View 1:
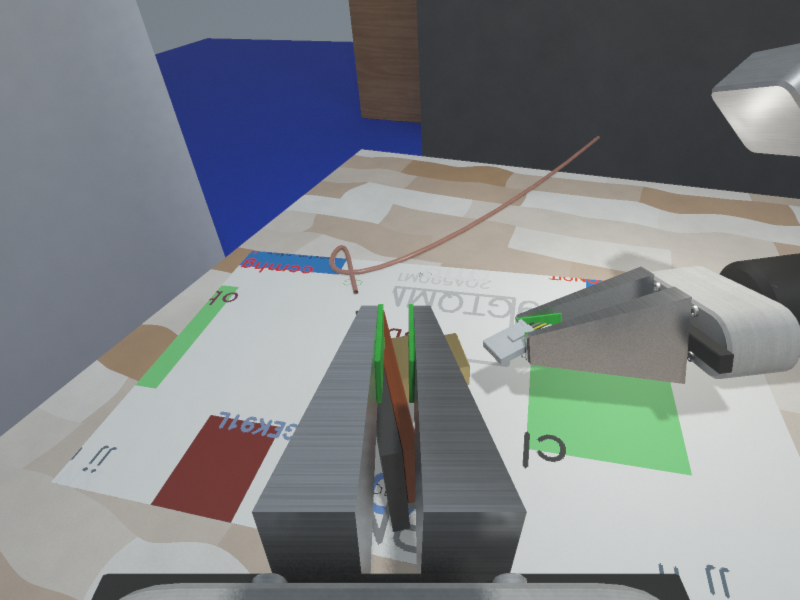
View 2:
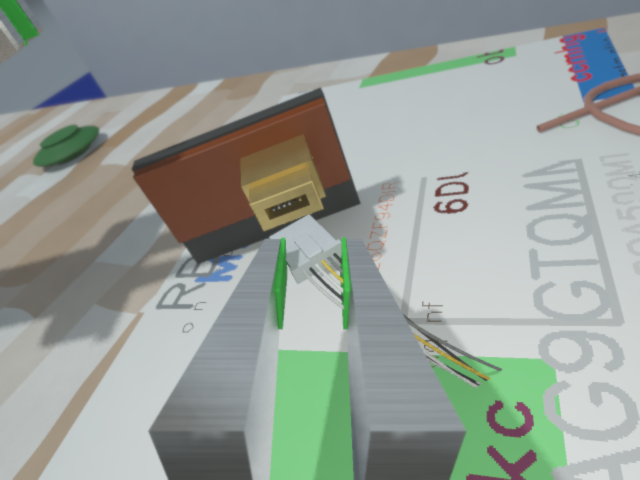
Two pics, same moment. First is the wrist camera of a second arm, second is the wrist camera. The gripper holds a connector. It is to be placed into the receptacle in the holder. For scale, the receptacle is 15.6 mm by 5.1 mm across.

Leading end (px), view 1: (491, 352)
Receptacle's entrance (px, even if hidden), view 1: (463, 358)
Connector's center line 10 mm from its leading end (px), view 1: (508, 344)
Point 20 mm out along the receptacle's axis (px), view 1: (503, 350)
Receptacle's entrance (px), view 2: (287, 207)
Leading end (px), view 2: (291, 230)
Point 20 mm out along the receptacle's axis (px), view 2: (293, 241)
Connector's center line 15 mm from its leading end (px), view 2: (308, 250)
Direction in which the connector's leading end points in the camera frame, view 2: [-0.38, -0.41, 0.83]
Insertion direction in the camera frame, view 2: [-0.16, -0.60, 0.78]
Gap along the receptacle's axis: 14.2 mm
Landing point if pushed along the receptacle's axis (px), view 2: (287, 207)
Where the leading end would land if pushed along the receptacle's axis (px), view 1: (463, 358)

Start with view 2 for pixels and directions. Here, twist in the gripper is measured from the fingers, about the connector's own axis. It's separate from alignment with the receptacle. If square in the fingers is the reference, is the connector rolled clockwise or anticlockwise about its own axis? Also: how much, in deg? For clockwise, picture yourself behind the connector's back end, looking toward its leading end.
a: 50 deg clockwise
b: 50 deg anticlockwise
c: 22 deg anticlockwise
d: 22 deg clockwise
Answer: c

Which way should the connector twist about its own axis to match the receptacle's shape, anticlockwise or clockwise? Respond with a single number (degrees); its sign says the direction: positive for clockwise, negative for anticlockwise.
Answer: 1

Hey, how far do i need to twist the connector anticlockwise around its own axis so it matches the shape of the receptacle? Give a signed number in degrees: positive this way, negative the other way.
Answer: -1

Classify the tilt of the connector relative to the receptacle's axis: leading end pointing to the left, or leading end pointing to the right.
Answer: Left

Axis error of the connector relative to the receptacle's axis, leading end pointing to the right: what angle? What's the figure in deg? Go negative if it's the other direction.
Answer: -15

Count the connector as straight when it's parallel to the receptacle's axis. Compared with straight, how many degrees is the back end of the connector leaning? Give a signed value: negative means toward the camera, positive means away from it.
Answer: -9°
